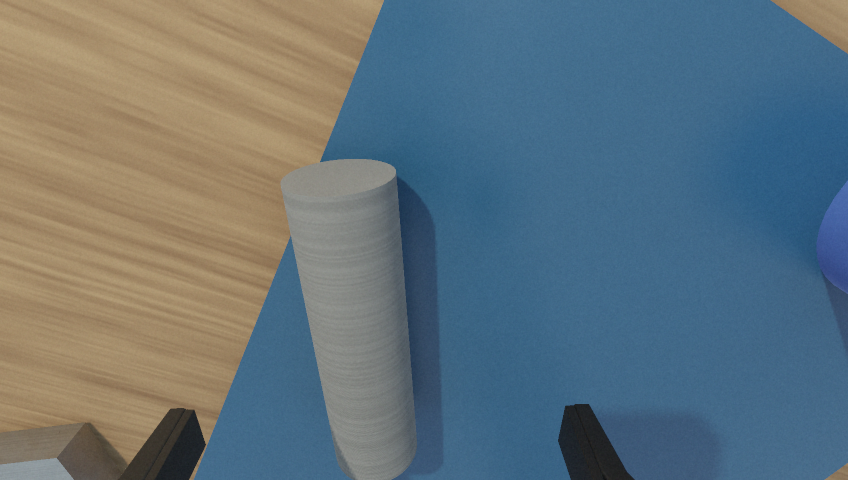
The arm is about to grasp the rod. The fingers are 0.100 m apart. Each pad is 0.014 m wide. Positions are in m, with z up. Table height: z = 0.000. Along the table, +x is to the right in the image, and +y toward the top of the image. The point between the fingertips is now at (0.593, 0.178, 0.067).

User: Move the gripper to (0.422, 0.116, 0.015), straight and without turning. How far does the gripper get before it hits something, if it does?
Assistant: All the way

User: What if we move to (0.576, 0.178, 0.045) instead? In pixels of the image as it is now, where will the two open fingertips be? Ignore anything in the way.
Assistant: (178, 370) and (489, 367)

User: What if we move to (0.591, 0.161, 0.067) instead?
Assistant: (209, 466) and (547, 462)

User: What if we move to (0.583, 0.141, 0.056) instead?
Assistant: (212, 477) and (508, 473)

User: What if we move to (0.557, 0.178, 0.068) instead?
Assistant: (67, 431) and (432, 427)
